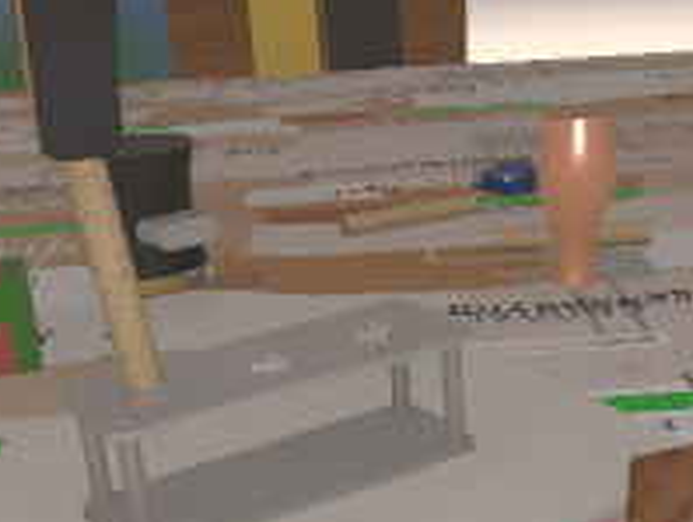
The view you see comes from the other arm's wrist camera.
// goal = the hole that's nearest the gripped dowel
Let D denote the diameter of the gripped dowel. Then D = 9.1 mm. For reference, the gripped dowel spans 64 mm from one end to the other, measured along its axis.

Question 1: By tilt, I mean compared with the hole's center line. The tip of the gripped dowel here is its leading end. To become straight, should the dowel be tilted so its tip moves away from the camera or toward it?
It should be tilted so its tip moves away from the camera.
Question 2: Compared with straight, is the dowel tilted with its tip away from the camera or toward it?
It's tilted with its tip toward the camera.
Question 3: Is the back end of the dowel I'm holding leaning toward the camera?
No.
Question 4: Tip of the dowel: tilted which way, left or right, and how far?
6° to the right
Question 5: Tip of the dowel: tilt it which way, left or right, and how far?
6° to the left
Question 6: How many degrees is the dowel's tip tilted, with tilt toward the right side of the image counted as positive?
6°
